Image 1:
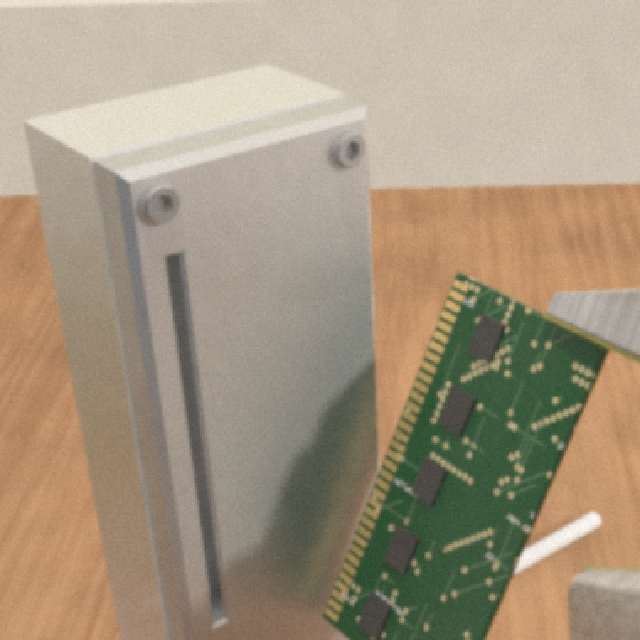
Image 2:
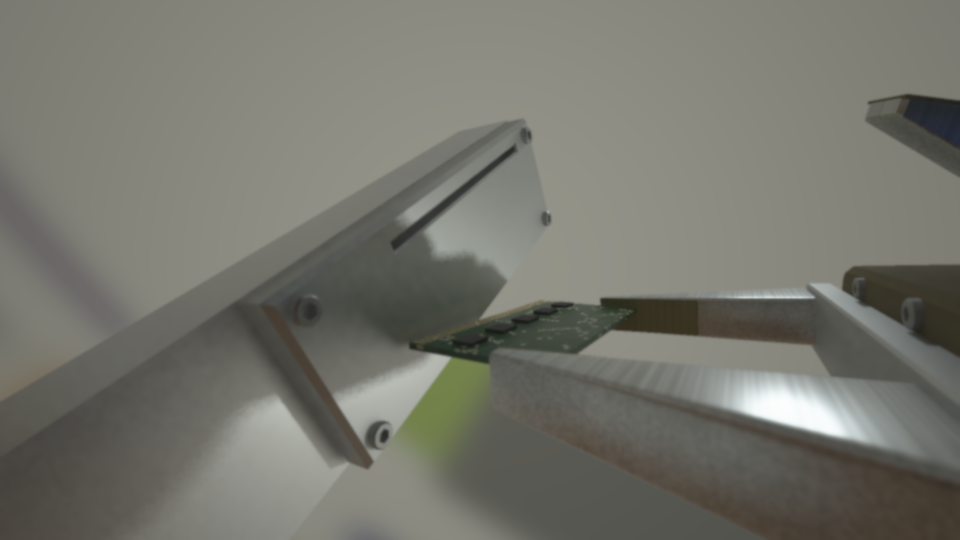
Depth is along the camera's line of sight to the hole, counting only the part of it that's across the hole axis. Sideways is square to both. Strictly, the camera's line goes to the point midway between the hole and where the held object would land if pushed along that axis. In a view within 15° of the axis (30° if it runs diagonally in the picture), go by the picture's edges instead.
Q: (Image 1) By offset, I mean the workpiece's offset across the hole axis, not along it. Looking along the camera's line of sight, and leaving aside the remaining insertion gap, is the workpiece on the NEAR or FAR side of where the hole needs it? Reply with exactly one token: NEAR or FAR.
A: FAR
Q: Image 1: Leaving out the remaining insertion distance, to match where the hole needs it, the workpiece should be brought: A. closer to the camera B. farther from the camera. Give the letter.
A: A
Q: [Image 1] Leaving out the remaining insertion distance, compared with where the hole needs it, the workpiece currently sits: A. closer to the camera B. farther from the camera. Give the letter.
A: B
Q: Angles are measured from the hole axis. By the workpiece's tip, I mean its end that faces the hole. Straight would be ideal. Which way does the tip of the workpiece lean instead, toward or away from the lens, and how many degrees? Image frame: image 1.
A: Toward the lens, 2°
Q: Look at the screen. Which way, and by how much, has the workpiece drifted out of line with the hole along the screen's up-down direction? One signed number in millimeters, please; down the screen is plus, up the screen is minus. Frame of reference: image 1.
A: -20.7 mm
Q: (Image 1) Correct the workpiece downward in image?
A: Yes
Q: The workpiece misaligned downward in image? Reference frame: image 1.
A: No
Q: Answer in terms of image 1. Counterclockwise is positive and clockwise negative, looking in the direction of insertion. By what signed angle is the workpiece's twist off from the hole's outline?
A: -28°
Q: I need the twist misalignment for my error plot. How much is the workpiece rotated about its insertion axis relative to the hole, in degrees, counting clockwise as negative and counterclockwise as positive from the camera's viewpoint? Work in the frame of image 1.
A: -28°
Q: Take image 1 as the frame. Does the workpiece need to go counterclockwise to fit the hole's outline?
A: Yes
